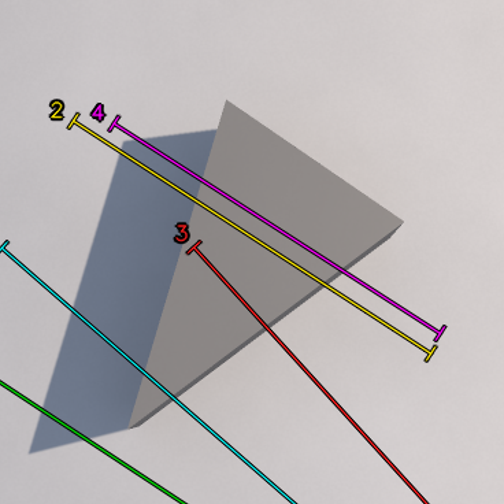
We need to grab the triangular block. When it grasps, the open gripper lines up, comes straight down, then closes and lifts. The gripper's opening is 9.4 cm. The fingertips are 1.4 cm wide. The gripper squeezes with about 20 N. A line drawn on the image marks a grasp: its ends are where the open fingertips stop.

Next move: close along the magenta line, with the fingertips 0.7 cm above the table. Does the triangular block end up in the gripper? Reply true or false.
true
